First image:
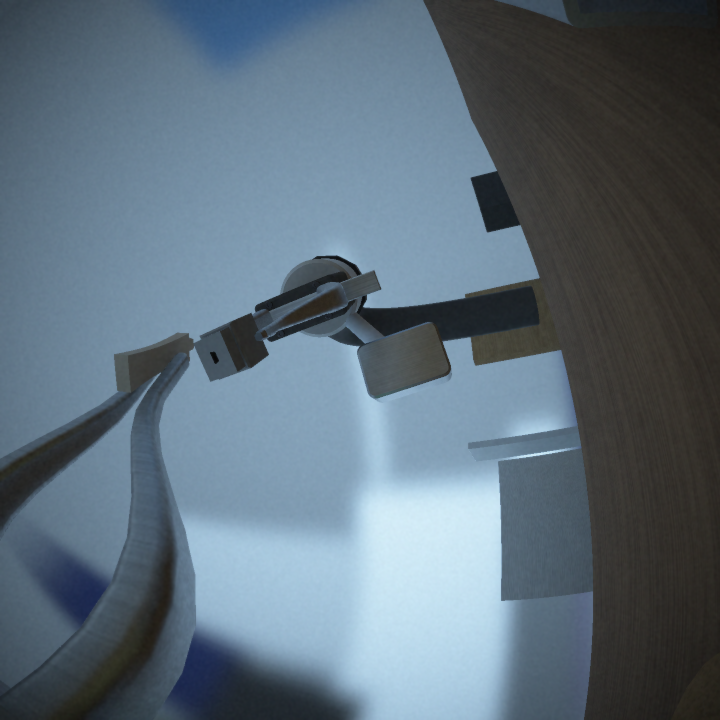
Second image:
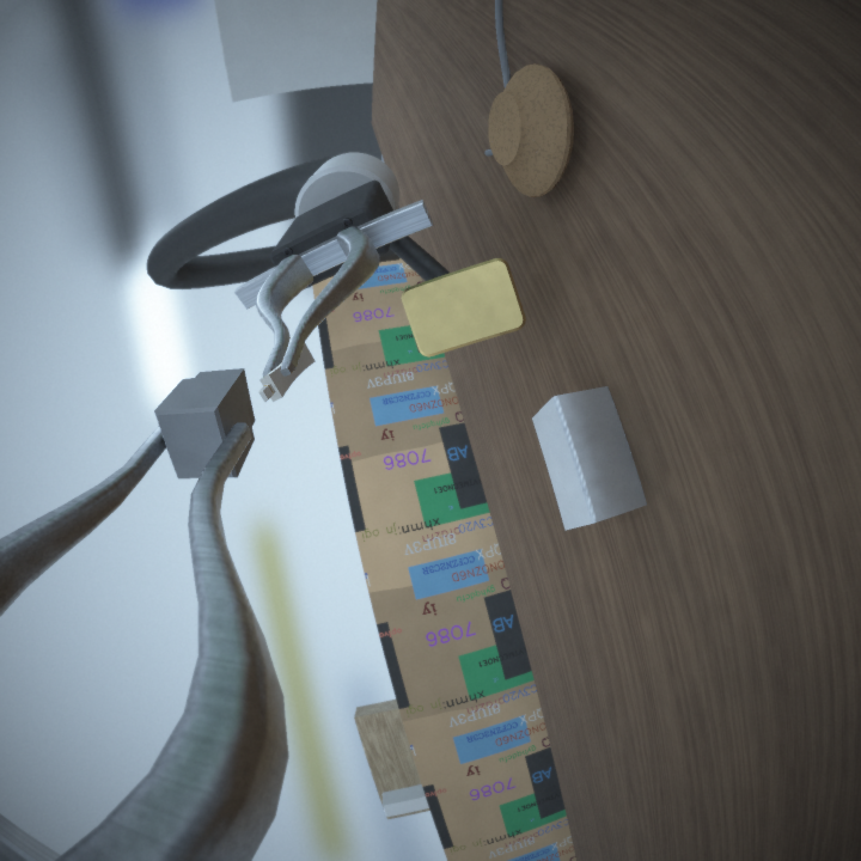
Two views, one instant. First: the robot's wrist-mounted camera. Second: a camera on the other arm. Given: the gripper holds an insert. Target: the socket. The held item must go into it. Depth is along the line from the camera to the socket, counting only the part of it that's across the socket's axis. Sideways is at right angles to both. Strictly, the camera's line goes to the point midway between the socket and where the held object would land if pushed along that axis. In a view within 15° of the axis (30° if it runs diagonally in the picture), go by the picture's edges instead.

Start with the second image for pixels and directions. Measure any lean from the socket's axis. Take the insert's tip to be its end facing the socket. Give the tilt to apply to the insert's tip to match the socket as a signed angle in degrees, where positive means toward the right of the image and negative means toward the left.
+9°
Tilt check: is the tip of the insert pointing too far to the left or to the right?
left
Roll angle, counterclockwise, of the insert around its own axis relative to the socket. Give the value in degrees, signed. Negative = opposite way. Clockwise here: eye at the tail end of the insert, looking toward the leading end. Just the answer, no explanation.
-25
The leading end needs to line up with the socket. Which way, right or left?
left
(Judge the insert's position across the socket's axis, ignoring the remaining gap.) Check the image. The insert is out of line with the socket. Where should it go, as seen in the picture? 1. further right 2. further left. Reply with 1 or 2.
2
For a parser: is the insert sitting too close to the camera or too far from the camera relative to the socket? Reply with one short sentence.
It is too far from the camera.
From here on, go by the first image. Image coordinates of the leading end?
(191, 343)
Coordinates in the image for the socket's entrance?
(214, 357)
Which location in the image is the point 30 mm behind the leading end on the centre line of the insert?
(137, 366)
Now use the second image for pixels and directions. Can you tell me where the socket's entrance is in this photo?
(227, 396)
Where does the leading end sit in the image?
(263, 396)
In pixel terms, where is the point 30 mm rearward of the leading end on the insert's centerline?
(299, 360)
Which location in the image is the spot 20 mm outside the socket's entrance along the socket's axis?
(248, 366)
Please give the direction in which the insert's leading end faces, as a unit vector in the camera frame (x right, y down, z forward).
[-0.10, 0.50, -0.86]
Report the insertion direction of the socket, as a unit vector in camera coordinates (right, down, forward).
[0.08, 0.52, -0.85]
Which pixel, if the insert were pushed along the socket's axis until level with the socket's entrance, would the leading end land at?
(250, 421)
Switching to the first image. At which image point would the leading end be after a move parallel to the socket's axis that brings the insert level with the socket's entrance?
(216, 332)
